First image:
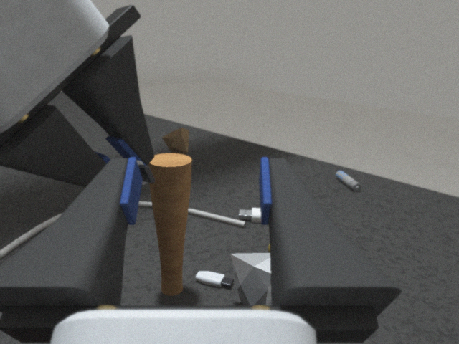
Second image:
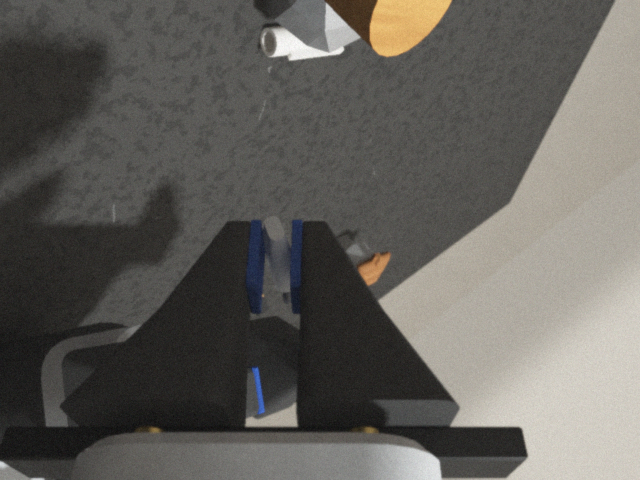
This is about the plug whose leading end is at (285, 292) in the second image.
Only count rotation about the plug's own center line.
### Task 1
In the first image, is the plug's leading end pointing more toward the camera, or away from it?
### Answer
Toward

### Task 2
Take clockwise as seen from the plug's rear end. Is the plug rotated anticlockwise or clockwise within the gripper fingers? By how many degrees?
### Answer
19° anticlockwise

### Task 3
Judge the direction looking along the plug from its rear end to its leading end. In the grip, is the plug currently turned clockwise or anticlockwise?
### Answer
Anticlockwise

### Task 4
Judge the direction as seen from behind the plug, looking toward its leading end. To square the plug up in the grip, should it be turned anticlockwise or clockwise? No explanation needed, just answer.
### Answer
Clockwise
